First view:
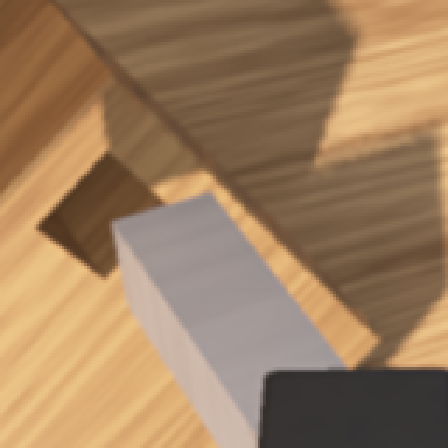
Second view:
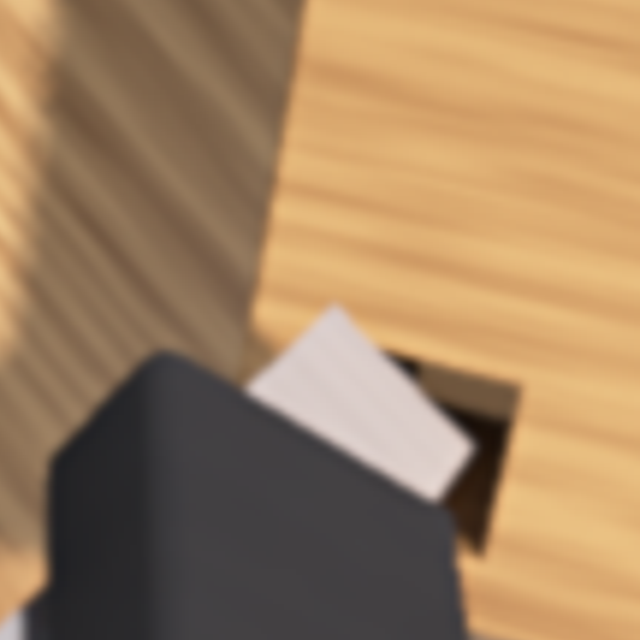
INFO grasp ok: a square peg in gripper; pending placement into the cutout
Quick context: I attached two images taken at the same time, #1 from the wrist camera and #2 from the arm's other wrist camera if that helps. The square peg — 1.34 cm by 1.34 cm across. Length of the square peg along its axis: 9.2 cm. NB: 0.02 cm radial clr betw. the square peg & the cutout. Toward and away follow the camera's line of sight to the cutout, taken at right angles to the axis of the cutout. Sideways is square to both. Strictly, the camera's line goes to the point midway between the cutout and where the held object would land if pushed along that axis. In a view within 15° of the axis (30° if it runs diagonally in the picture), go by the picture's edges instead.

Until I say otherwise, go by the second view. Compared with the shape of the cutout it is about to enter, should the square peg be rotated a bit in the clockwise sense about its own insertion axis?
No
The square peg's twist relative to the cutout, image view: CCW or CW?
CW
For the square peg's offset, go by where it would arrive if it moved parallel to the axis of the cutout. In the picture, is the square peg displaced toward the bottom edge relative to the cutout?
No
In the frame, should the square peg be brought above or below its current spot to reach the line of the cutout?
Below
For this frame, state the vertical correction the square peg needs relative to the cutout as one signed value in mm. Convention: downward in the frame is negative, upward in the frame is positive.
-3.4 mm
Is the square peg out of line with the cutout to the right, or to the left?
left
